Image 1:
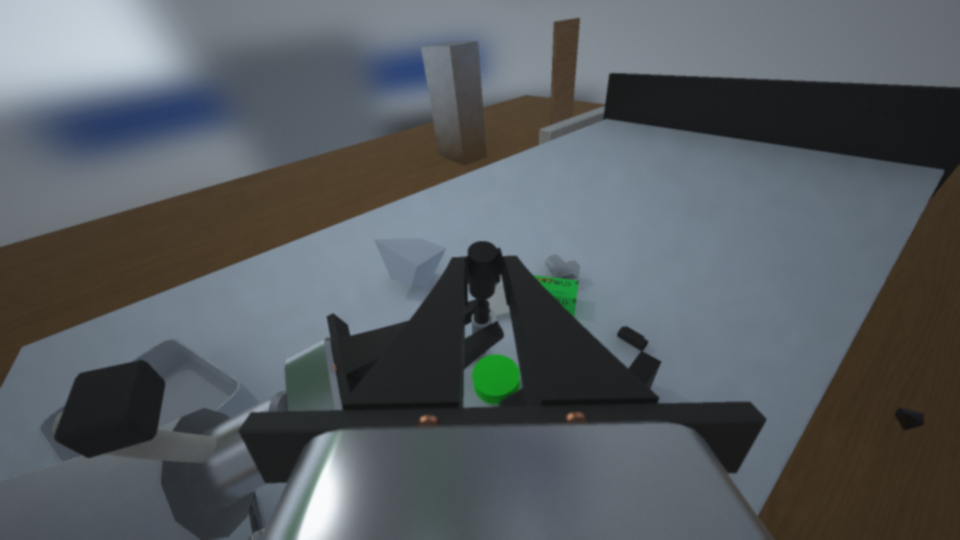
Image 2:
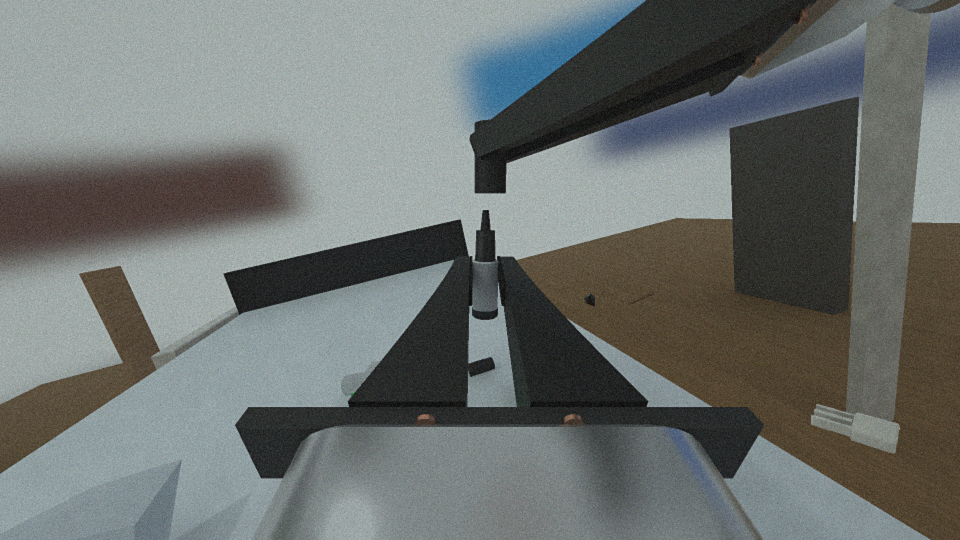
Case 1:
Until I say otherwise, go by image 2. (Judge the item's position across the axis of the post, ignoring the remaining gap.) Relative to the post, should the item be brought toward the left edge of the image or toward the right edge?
It should be brought toward the left edge.
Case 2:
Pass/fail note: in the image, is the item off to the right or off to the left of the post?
Off to the right
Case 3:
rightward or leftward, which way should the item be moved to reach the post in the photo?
leftward
